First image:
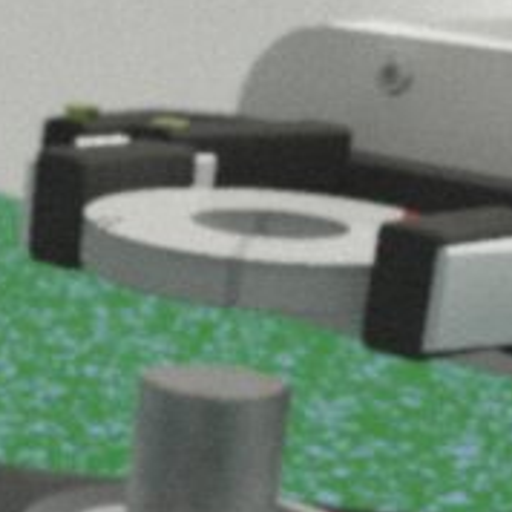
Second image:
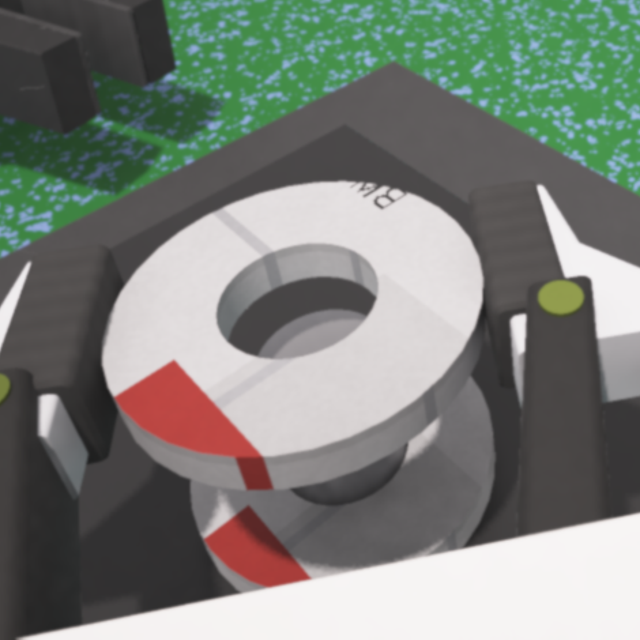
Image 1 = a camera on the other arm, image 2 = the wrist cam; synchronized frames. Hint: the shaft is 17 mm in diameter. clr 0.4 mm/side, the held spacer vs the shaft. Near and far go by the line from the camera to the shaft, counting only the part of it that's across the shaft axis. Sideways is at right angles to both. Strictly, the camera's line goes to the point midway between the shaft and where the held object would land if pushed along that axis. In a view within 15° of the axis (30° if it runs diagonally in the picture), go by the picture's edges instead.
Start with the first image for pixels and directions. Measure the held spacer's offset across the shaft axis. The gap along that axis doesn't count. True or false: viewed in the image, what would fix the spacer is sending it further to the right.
False
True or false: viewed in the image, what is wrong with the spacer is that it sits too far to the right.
True
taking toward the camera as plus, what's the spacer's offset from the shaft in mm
-5.0 mm
